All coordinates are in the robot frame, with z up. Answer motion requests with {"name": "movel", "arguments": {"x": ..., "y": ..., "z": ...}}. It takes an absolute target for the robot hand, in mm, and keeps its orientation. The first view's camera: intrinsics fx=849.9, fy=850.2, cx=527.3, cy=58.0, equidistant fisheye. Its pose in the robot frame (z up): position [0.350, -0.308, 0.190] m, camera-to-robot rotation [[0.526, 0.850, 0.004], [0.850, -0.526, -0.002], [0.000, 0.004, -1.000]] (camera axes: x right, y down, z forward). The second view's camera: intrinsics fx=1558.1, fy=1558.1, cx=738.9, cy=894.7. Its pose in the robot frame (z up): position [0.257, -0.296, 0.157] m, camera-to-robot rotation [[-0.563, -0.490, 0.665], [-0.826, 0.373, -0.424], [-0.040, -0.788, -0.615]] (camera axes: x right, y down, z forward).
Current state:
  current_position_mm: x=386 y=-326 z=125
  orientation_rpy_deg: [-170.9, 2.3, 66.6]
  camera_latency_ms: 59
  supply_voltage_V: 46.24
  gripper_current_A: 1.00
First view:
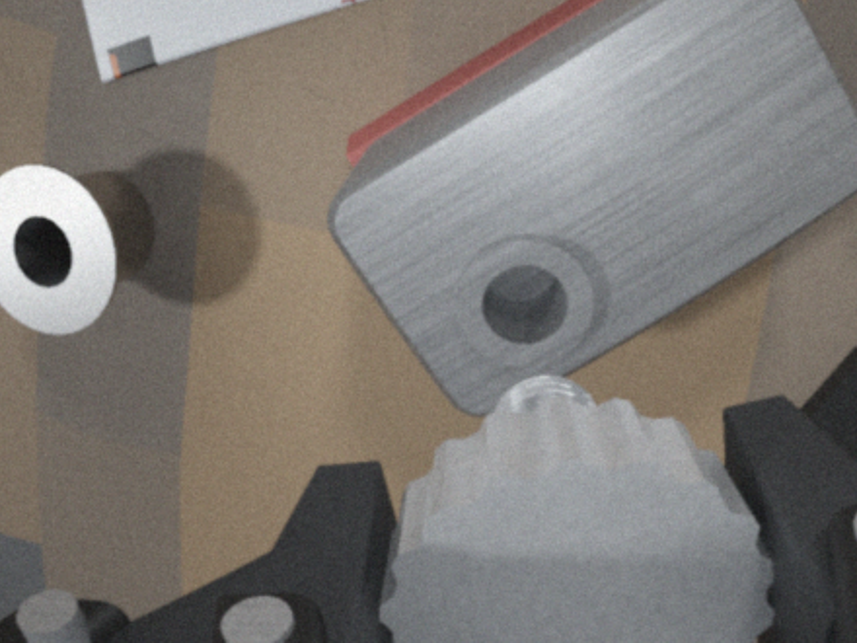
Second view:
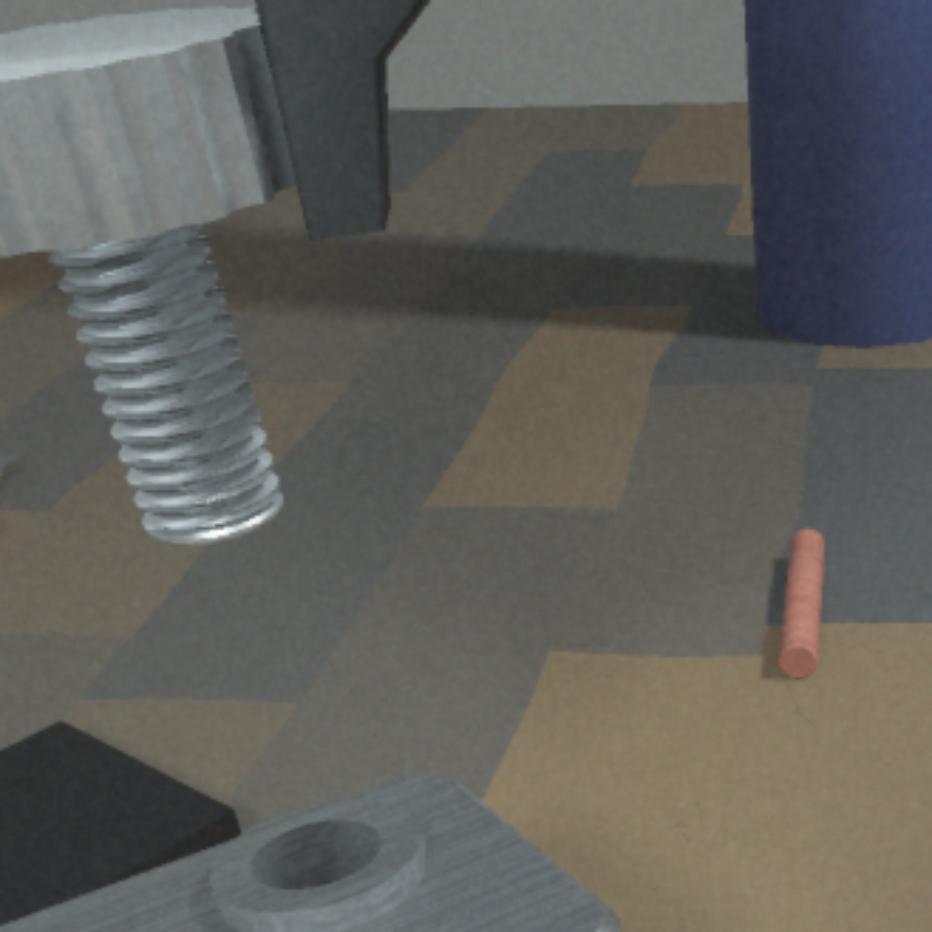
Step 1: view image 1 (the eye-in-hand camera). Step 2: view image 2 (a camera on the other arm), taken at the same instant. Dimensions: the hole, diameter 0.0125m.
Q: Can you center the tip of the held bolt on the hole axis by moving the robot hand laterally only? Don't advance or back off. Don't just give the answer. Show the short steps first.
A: Now at x=386 y=-326 z=125
Move by x=-1 y=0 z=0
x: 386 - 1 = 385
y: -326 + 0 = -326
z: 125 + 0 = 125
Final answer: {"name": "movel", "arguments": {"x": 385, "y": -326, "z": 125}}

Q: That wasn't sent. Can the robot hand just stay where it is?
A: {"name": "movel", "arguments": {"x": 386, "y": -326, "z": 125}}
